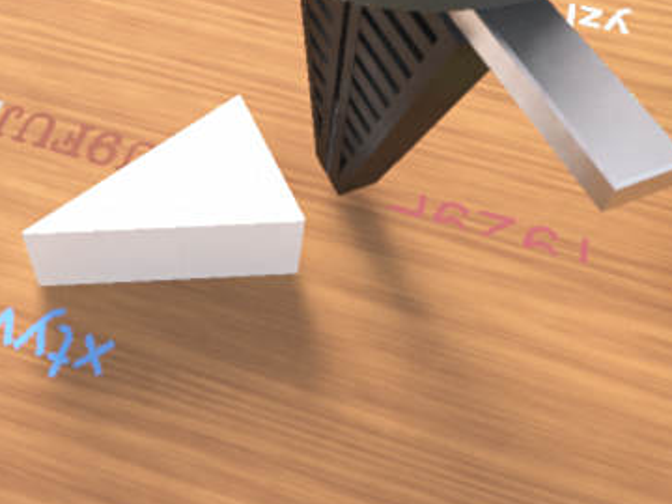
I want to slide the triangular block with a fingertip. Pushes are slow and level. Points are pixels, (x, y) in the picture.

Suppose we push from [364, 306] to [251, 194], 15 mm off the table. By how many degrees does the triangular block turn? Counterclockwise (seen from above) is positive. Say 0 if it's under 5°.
37
